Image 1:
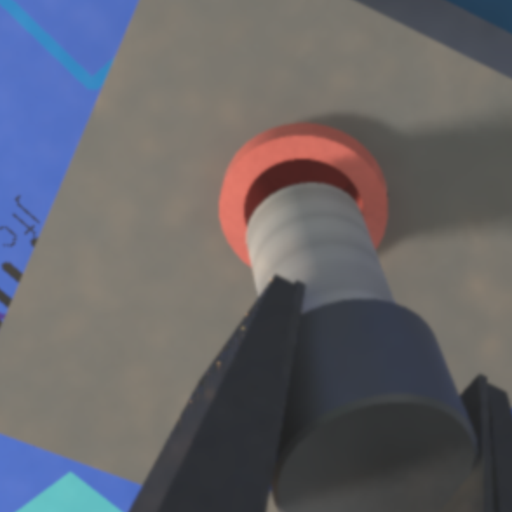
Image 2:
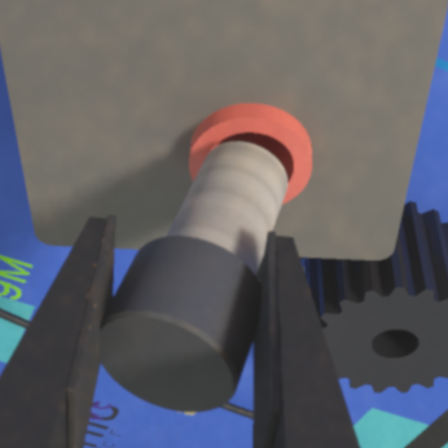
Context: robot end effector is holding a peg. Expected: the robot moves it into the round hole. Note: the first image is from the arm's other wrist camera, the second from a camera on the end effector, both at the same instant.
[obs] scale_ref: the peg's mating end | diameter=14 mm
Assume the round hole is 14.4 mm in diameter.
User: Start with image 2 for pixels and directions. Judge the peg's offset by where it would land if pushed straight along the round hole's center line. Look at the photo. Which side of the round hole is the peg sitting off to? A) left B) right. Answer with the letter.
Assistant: A

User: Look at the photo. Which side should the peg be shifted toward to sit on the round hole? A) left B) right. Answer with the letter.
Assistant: B

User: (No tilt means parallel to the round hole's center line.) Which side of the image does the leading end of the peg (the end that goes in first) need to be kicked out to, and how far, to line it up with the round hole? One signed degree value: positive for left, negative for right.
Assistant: 14°

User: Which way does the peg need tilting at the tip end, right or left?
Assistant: Left

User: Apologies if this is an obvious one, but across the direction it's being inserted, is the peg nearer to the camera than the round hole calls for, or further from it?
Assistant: nearer

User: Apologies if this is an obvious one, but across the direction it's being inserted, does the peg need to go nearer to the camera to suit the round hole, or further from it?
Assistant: further
